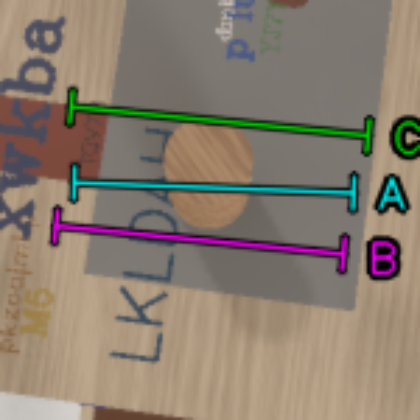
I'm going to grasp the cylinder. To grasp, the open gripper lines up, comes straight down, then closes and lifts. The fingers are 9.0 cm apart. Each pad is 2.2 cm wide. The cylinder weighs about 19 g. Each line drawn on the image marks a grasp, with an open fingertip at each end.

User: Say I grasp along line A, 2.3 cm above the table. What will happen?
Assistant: It's held firmly, and lifts cleanly.
